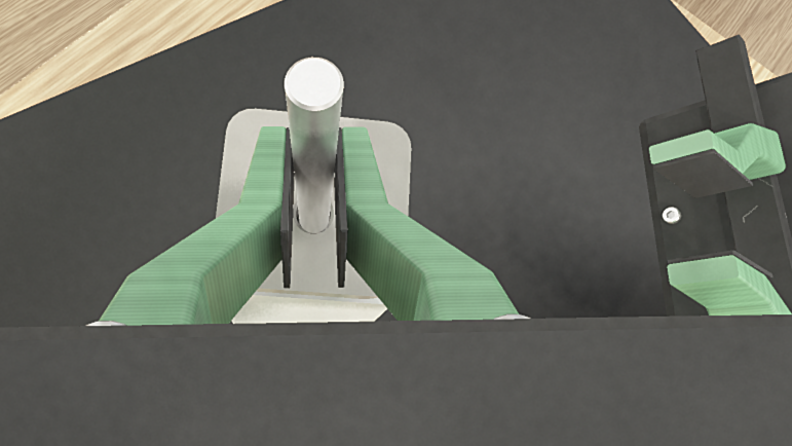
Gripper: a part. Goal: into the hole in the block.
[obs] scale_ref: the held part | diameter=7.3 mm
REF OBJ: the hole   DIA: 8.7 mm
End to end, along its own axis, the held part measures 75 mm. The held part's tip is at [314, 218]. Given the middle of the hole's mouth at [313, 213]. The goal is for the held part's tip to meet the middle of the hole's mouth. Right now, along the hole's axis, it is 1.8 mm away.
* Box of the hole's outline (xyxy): [295, 196, 330, 230]
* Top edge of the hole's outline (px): [313, 196]
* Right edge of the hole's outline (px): [330, 213]
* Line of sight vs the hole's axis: 10 deg
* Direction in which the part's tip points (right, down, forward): [-0.07, 0.28, 0.96]
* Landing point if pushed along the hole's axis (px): [313, 220]
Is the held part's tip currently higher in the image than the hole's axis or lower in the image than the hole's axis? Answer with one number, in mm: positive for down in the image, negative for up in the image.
2
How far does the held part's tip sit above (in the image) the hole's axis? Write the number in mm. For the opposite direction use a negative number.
-2
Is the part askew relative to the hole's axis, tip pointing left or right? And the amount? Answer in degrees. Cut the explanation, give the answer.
Right, 2 deg
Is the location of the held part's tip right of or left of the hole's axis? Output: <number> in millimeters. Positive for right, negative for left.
0
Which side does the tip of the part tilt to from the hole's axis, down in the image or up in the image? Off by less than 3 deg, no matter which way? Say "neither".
Down
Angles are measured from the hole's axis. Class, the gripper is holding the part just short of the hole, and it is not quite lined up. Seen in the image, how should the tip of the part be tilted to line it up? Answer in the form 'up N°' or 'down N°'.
up 4°
